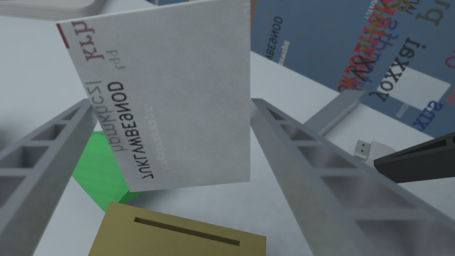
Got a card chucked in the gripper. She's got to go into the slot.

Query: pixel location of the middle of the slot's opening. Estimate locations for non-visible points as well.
[186, 230]
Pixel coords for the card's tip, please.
[188, 186]
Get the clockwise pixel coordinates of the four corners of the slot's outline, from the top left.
[135, 216], [240, 240], [239, 245], [134, 221]
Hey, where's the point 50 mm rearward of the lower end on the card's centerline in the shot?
[170, 104]
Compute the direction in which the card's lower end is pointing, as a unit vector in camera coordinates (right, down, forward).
[0.16, 0.73, 0.67]
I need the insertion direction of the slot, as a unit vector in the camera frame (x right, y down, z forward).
[0.00, 0.71, 0.71]
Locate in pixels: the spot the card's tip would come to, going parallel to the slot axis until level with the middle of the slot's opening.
[186, 224]
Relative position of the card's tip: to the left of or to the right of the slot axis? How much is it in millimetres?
Right, 0.1 mm
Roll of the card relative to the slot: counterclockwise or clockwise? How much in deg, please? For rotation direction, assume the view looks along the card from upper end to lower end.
Counterclockwise, 13.5 degrees
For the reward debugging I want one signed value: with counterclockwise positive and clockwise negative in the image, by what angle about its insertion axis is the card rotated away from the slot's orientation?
13.5°
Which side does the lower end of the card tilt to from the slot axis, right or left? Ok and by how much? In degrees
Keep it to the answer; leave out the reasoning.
Right, 9.1 degrees
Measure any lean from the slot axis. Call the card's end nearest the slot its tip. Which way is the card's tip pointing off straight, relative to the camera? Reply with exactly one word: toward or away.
toward
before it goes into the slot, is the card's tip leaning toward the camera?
yes
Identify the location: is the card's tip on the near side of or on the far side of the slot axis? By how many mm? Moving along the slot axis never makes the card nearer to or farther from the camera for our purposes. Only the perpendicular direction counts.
Far side, 3.4 mm
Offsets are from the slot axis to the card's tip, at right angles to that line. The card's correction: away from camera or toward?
Toward the camera.
